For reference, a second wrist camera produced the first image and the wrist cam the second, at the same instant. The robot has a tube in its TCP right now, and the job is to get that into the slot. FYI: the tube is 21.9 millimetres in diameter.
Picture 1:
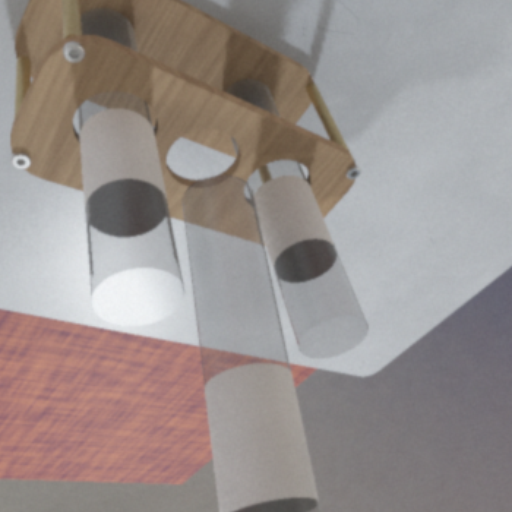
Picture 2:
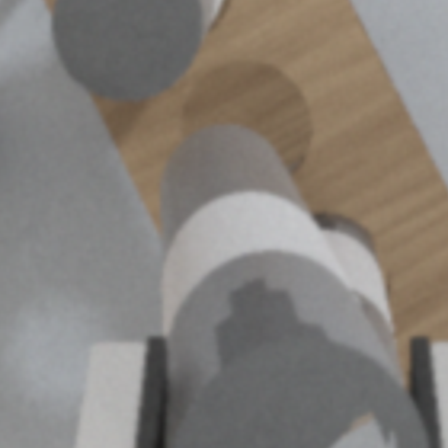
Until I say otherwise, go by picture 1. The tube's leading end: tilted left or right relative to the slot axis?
Right
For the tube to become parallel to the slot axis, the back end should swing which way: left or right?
Right
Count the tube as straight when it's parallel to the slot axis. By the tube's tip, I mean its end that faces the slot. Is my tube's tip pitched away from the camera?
No.
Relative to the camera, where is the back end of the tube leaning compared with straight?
Away from the camera
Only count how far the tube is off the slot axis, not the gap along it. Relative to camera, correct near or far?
Far
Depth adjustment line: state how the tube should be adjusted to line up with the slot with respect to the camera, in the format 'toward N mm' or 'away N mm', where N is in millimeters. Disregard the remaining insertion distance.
away 5.8 mm
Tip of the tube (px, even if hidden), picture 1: x=217, y=197
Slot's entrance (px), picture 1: x=204, y=159
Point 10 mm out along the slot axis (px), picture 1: x=209, y=179
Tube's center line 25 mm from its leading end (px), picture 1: x=228, y=264
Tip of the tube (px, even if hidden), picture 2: x=223, y=189
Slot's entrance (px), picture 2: x=245, y=128
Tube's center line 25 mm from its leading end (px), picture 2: x=231, y=220
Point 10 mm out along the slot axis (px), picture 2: x=243, y=139
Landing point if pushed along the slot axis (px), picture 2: x=230, y=156
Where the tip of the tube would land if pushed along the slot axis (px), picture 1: x=203, y=145
